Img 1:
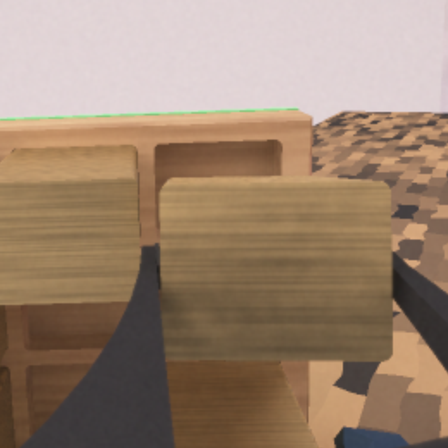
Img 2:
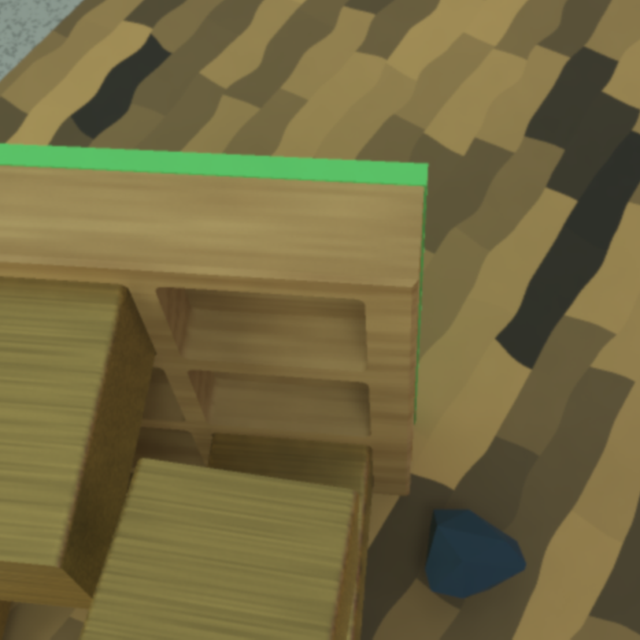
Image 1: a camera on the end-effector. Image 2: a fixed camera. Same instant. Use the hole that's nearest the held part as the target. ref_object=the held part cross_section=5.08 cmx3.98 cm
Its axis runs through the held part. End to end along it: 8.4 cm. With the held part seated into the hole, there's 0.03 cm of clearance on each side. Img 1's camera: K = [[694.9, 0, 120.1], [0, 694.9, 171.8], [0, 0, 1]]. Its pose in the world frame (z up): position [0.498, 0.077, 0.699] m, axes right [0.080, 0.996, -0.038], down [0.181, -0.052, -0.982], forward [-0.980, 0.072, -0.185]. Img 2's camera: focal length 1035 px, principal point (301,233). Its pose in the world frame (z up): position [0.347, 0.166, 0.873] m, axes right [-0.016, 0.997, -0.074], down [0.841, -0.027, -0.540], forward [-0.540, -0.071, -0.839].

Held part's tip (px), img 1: (241,234)
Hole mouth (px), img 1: (218,190)
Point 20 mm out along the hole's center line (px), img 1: (224,202)
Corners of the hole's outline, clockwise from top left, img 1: (153,143), (282,139), (281,236), (156,240)
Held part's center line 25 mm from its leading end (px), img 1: (248,242)
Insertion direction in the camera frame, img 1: [0.02, -0.19, 0.98]
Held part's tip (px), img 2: (252,516)
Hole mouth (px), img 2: (266,331)
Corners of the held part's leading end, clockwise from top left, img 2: (136,457), (358,490), (358,570), (160,538)
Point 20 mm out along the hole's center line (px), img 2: (255,403)
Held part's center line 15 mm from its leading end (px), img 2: (237,575)
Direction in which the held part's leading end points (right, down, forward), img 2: [0.18, -0.73, 0.66]
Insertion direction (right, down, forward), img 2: [0.11, -0.84, 0.53]
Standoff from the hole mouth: 46 mm
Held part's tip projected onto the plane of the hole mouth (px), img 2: (276,341)
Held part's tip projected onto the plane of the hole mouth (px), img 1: (223,203)
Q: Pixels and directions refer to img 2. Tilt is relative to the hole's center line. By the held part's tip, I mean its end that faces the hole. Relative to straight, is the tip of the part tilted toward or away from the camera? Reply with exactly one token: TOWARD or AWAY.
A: AWAY
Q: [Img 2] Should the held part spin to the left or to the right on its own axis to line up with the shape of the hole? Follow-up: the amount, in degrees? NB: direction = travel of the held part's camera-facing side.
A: 1 degree left
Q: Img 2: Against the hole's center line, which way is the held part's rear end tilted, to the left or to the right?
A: Left
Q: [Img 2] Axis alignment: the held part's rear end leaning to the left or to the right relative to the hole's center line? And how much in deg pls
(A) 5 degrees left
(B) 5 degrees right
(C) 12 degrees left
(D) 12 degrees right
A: A
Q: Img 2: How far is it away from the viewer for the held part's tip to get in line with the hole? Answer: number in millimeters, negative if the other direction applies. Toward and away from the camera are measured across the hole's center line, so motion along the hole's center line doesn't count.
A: -5
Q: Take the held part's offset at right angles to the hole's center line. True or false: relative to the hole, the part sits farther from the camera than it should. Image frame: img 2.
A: True
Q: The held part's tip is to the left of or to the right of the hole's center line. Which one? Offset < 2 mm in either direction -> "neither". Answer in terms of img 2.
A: Right
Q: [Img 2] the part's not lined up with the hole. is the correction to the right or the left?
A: to the left
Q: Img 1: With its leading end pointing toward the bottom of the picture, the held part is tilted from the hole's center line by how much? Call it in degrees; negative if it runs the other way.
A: 10
